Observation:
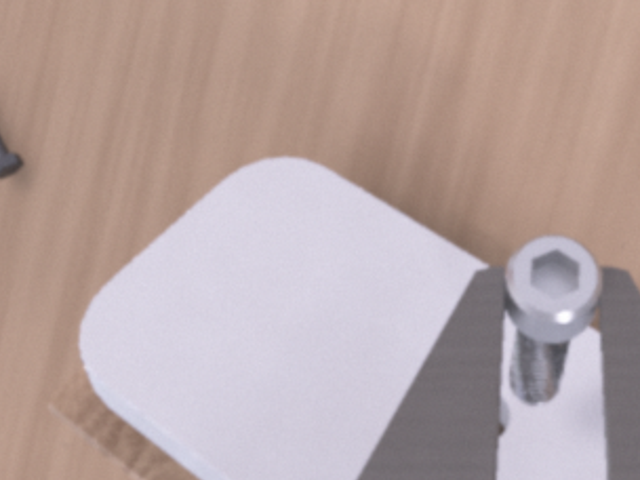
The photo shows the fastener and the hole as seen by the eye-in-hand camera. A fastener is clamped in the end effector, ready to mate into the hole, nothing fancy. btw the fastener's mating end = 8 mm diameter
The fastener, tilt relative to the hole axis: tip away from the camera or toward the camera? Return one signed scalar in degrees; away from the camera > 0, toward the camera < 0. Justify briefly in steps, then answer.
If it were straight, the fastener would be seen about 29° from end-on
It's seen about 24° from end-on
Its rear end leans 29 - 24 = 5° toward the camera, so its tip points away from the camera
So: 5

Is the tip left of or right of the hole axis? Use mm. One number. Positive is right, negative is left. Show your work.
Tip at (534, 381), hole at (482, 415)
Gap along the axis ≈ 9.9 mm
Pushed straight in, it lands at (530, 414)
Its miss has a component of 48.2 px right
Scale that way ≈ 6.48 px/mm
Offset = 48.2 / 6.48 = 7.4 mm
So: 7.4

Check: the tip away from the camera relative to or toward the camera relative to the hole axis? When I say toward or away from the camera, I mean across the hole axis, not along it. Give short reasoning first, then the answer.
Tip at (534, 381), hole at (482, 415)
Gap along the axis ≈ 9.9 mm
Pushed straight in, it lands at (530, 414)
Its miss has a component of 5.2 px away from the camera
Scale that way ≈ 6.21 px/mm
Offset = 5.2 / 6.21 = 0.8 mm
So: Away

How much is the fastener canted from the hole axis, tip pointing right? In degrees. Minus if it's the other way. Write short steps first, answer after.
Tip at (534, 381)
30 mm back along its center line: (553, 284)
If it were straight, that would be at (547, 263)
The difference has a component of 7.1 px right
At about 7.66 px/mm, that's 7.1 / 7.66 = 0.9 mm
Its rear end leans asin(0.9 / 30) = 2° that way, so its tip points left
So: -2

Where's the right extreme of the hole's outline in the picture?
(510, 417)

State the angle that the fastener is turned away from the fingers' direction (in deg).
70

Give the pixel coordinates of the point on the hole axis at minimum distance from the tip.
(484, 382)
